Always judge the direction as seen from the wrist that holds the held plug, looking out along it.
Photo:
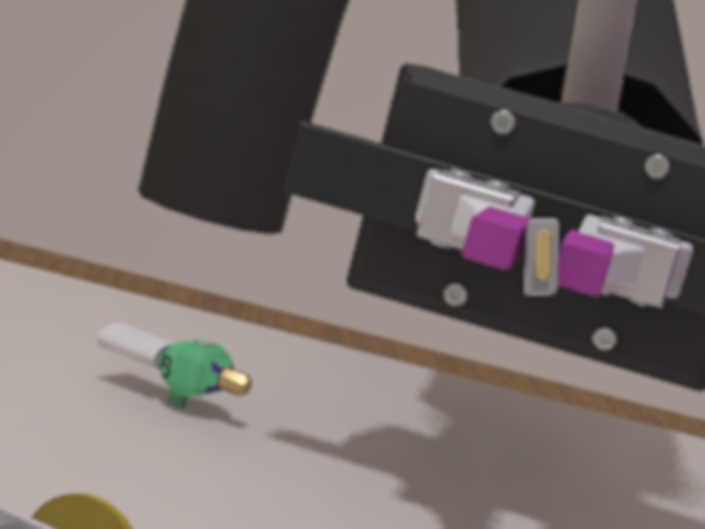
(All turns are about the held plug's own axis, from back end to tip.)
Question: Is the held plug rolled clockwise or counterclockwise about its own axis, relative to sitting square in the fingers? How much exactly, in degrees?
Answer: 15° clockwise
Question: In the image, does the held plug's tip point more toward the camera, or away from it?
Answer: Toward
